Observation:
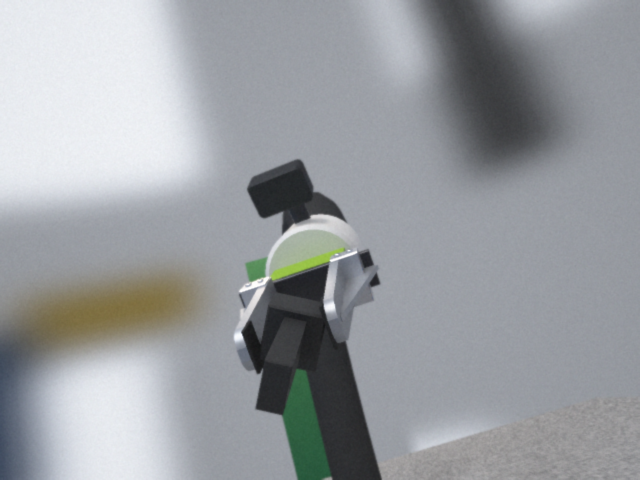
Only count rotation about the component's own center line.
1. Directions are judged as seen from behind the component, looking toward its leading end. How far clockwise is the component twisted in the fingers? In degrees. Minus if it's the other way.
-31
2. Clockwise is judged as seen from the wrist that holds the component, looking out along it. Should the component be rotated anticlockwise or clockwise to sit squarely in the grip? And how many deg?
31° clockwise
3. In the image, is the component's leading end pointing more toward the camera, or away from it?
toward
